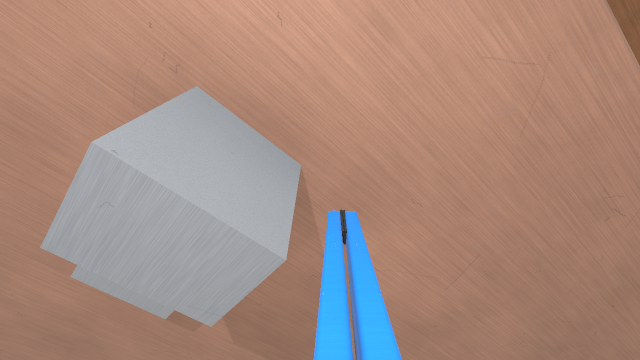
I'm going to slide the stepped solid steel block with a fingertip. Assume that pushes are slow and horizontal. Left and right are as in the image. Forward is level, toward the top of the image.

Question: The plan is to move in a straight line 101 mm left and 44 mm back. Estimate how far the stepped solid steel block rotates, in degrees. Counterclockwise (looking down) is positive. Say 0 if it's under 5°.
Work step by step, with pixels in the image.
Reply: The push goes from [341, 216] to [159, 277].
In the image, it goes mostly left.
The center of mass is at [185, 217]. Projected to the push's height, it's at [196, 201].
The push's line passes below the center of mass.
Pushing left, below the center of mass, turns it clockwise.
Answer: -17

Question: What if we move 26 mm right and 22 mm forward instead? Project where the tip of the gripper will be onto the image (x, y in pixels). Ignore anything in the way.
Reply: [403, 175]

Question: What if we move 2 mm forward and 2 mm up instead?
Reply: [342, 214]

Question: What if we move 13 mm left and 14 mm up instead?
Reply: [315, 235]
